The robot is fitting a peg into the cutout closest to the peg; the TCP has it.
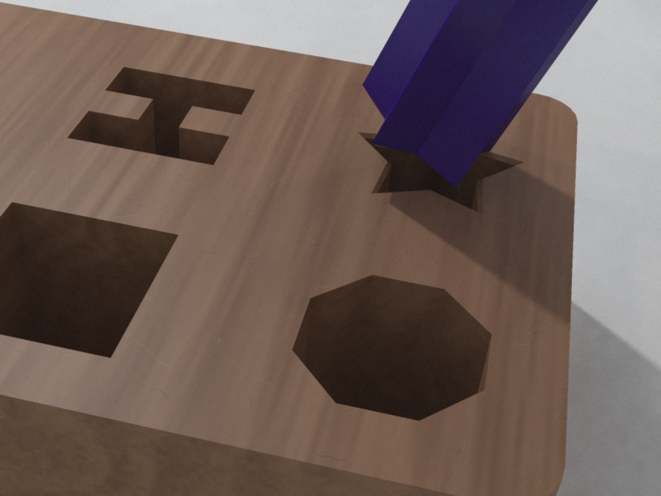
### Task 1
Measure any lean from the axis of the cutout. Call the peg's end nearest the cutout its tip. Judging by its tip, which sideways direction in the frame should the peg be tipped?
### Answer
Right
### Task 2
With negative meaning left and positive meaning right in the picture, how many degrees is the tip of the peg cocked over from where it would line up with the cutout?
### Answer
-20°
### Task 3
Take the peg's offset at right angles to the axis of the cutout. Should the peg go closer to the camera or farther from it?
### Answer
Closer
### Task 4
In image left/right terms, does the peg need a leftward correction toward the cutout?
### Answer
No
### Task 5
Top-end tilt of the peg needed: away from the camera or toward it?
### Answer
The top end needs tilting 2° away from the camera.
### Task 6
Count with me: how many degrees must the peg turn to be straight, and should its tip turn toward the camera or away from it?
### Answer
2 degrees, toward the camera.
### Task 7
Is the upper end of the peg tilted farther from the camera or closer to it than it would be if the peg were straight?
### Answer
closer
